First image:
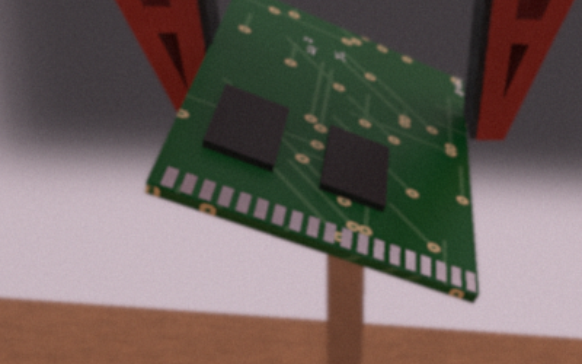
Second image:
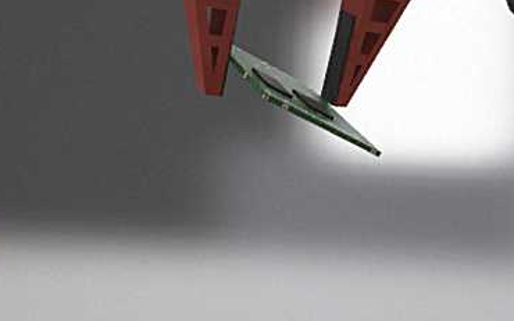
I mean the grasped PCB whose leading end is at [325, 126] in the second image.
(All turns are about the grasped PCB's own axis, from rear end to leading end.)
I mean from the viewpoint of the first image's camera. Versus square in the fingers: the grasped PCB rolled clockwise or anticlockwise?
Clockwise

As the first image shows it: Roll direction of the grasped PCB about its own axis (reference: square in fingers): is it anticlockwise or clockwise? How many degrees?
Clockwise, 19°

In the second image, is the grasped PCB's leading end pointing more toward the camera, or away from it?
Toward
